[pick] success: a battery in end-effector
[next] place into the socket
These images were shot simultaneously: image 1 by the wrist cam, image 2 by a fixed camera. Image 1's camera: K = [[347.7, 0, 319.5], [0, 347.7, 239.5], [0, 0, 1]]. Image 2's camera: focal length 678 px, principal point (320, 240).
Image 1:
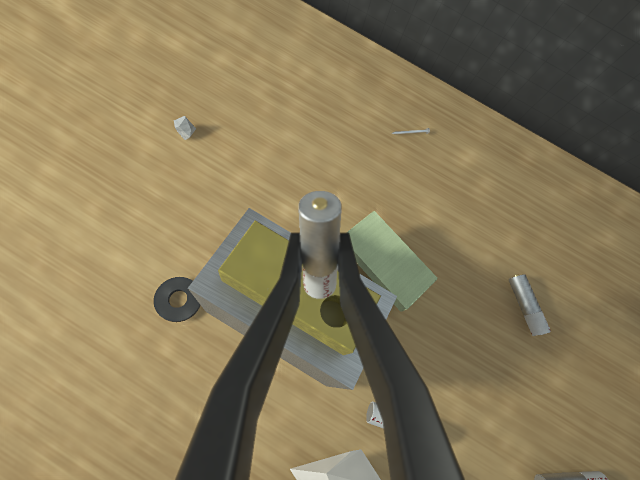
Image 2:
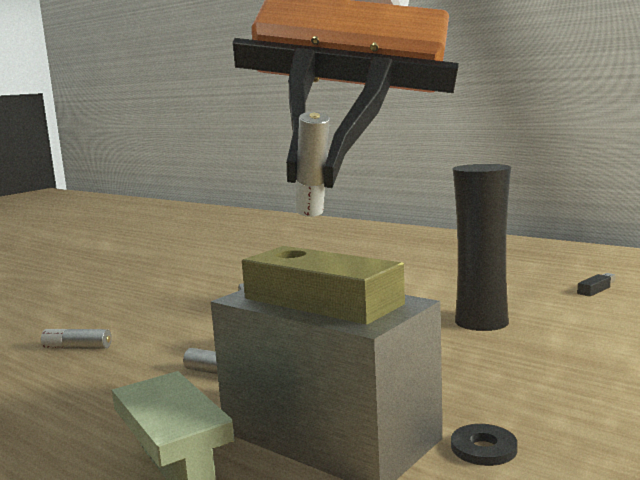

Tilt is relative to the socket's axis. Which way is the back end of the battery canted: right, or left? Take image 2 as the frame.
It's canted right.
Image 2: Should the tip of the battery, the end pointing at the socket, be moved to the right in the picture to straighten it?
Yes
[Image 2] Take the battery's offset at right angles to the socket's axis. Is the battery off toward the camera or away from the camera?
toward the camera
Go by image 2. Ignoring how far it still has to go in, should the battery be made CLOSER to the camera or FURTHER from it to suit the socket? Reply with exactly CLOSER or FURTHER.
FURTHER
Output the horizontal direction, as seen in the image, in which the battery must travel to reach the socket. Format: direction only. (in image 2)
left
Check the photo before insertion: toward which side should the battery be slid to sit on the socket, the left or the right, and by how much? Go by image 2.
The left, 10.8 mm
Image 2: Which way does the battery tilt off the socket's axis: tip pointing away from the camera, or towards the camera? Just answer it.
Away
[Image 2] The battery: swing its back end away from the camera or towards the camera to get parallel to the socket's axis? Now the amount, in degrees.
Away, 18.9 degrees
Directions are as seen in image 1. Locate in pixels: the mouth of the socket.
(336, 311)
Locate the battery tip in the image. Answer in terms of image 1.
(320, 284)
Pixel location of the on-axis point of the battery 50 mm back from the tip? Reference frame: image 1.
(320, 204)
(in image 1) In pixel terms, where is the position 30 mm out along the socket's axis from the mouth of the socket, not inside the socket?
(350, 298)
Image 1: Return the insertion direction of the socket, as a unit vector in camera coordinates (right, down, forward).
[-0.17, 0.36, 0.92]
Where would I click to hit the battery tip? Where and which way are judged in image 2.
(309, 210)
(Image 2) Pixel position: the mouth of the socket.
(291, 254)
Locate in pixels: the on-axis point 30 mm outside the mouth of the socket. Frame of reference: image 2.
(287, 198)
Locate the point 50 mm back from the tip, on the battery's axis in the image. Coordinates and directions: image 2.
(314, 117)
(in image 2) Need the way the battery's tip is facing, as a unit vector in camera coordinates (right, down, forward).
[-0.06, 0.85, 0.53]
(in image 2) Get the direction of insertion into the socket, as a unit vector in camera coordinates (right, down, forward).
[0.06, 0.97, 0.23]
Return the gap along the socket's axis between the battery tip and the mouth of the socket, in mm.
24.7 mm
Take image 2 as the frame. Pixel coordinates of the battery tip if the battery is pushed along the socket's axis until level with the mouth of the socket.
(311, 257)
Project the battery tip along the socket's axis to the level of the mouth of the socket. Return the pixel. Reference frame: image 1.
(311, 296)
